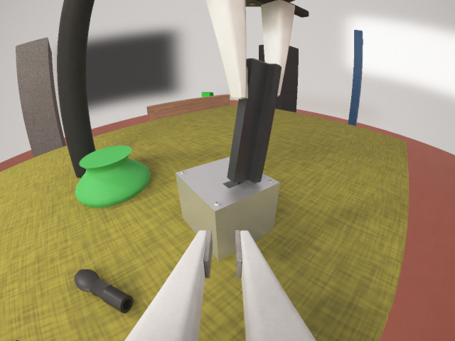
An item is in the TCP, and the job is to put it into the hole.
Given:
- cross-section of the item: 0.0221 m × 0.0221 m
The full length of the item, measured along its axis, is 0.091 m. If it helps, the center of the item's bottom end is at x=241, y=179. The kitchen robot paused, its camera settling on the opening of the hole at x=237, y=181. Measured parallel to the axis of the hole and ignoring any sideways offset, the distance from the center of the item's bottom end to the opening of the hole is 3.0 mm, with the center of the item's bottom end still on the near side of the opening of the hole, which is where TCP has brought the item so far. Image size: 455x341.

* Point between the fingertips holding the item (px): x=257, y=97
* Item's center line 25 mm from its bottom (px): x=246, y=148
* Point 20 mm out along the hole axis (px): x=237, y=158
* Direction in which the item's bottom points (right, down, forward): [-0.14, 0.93, 0.35]
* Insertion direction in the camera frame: [0.02, 0.89, 0.45]
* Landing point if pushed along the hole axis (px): x=241, y=182

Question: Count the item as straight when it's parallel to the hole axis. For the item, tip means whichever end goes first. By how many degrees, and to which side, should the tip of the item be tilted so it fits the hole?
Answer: 9° to the right

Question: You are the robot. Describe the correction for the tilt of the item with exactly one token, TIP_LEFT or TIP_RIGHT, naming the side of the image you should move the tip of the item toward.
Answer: TIP_RIGHT

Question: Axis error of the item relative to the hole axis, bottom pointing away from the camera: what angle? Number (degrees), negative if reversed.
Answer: -7

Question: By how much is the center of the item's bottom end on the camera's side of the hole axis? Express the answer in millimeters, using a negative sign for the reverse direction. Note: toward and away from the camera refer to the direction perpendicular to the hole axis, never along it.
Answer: 1.4

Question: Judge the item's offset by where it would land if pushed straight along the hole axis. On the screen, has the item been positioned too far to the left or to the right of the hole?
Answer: It has been positioned too far to the right.

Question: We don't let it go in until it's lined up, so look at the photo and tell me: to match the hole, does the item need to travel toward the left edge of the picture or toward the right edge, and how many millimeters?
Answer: Toward the left edge, 3.3 mm
